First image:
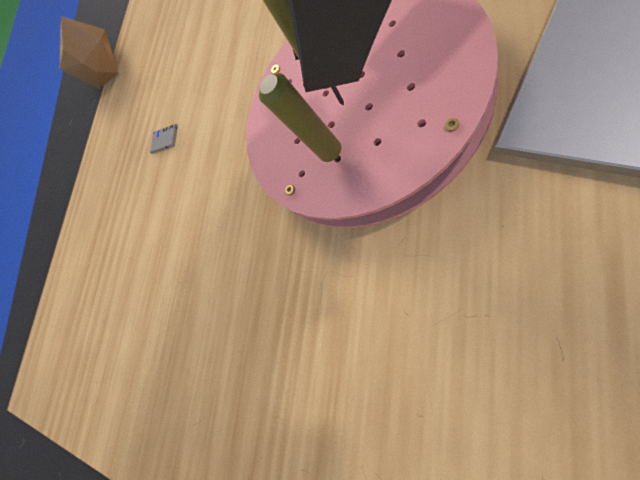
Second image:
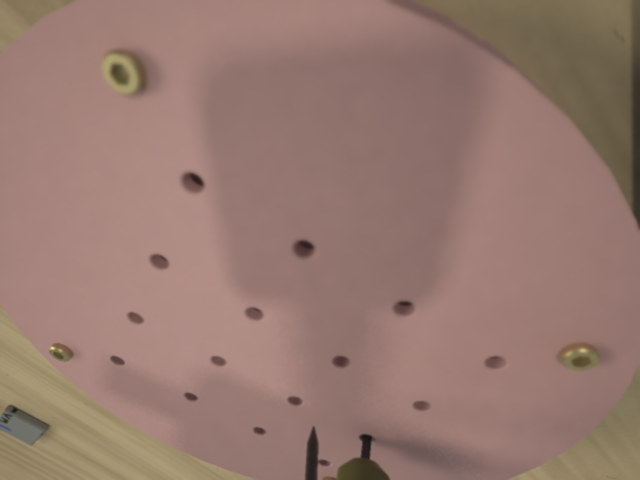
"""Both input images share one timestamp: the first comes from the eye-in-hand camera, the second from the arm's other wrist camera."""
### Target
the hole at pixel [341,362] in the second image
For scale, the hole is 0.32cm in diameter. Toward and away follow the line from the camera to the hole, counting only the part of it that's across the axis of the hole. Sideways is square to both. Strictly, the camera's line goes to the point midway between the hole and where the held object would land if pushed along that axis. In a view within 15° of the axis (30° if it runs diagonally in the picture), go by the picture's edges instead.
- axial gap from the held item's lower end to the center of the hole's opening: 8.3 mm
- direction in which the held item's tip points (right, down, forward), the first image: [0.37, 0.15, 0.92]
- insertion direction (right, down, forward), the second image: [0.20, -0.58, 0.79]
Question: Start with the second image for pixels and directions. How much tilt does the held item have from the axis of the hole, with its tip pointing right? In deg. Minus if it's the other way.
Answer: -8.9
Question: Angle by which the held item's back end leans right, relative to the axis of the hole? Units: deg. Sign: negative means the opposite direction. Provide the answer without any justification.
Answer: 8.9
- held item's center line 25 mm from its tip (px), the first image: [321, 65]
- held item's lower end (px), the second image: [313, 426]
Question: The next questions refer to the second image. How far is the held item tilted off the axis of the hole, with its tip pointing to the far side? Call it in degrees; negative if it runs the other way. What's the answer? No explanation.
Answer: 2.4
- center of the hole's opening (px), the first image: [369, 106]
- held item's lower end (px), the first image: [343, 105]
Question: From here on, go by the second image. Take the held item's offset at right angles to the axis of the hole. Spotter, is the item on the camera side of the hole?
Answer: No
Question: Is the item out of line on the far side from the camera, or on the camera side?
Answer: On the far side from the camera, 7.8 mm.
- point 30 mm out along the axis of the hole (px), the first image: [338, 54]
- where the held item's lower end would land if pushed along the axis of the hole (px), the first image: [351, 117]
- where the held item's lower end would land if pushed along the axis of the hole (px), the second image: [322, 384]
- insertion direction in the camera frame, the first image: [0.48, 0.24, 0.85]
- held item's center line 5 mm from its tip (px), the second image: [312, 456]
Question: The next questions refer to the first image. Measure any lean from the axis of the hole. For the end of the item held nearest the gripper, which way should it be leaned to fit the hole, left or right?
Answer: left
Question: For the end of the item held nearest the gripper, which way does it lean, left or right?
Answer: right
